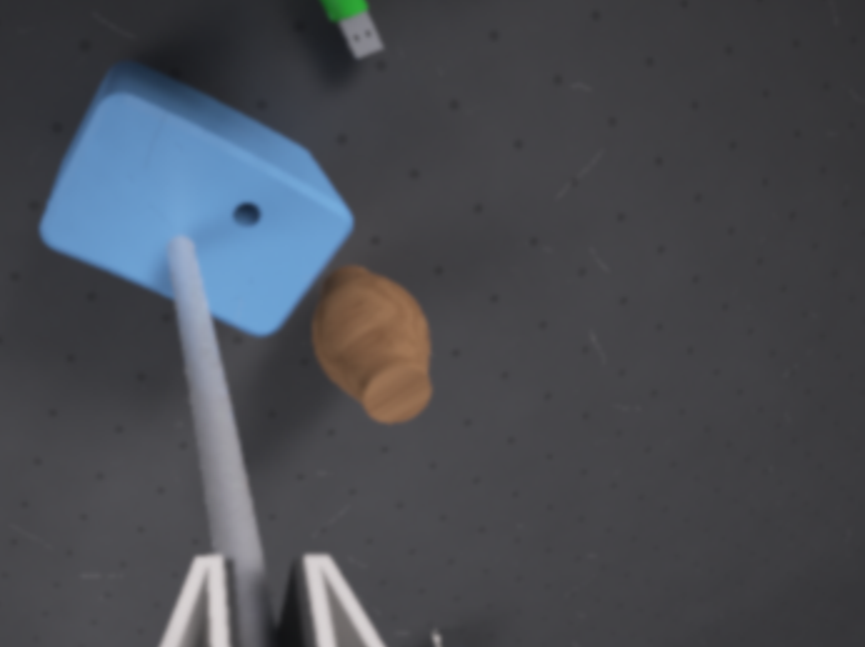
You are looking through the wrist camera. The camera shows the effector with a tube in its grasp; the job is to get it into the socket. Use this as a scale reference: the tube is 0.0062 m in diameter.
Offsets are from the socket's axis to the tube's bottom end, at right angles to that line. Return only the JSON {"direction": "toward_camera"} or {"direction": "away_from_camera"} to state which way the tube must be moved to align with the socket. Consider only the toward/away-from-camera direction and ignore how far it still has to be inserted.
{"direction": "toward_camera"}

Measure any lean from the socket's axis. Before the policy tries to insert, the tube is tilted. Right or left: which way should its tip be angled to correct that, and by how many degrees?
Right, 2 degrees

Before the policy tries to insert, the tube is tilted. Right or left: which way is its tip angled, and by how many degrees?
Left, 2 degrees

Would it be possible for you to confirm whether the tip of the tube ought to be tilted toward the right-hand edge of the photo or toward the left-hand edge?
It ought to be tilted toward the right-hand edge.

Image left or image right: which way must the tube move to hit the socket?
Image right

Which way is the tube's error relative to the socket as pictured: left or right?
Left

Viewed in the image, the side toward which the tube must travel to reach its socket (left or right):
Right
